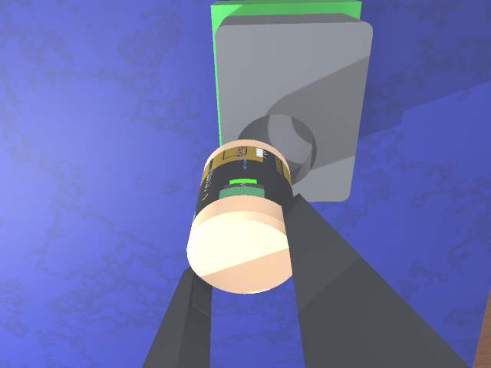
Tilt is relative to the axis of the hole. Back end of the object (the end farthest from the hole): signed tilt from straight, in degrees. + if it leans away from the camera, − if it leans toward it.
4°
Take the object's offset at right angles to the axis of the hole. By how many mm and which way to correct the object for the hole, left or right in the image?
14 mm right
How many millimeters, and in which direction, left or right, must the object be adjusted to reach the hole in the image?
14 mm, right
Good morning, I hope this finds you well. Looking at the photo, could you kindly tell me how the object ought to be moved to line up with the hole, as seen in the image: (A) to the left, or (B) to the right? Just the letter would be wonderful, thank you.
B
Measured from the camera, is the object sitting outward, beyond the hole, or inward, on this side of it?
Outward
